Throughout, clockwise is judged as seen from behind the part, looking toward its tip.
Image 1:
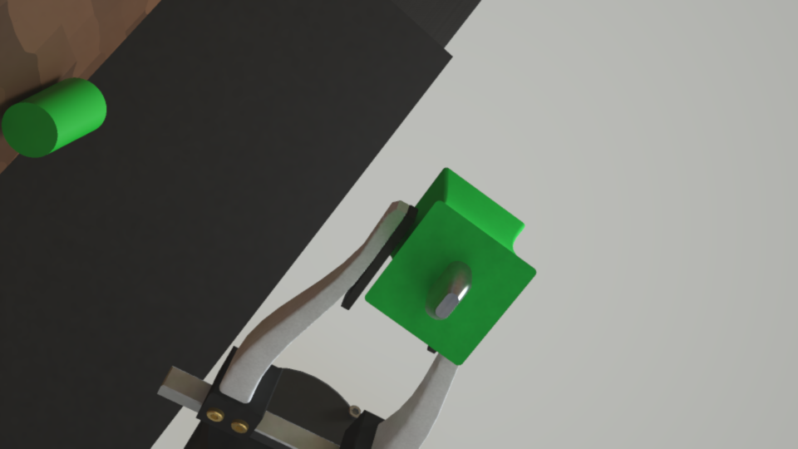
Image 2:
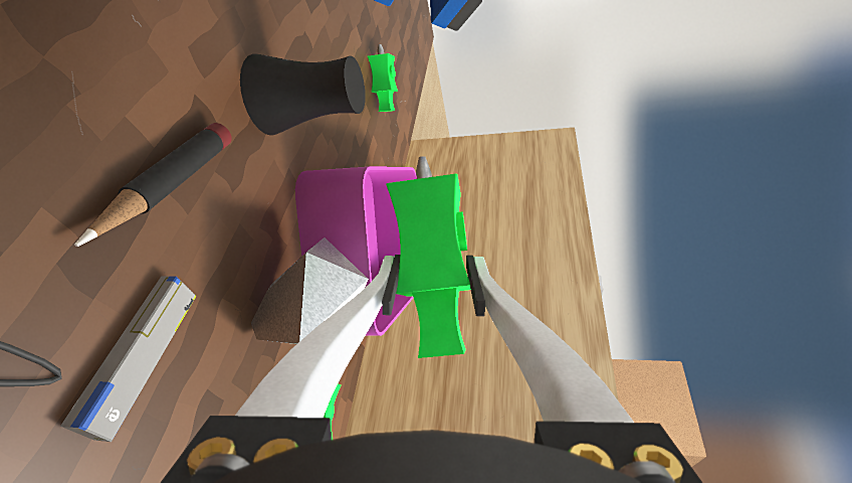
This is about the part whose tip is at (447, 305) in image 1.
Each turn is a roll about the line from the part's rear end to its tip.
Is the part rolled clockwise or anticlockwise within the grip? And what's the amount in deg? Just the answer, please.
6 degrees anticlockwise
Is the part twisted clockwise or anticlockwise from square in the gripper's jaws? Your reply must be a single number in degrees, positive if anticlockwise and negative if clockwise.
6
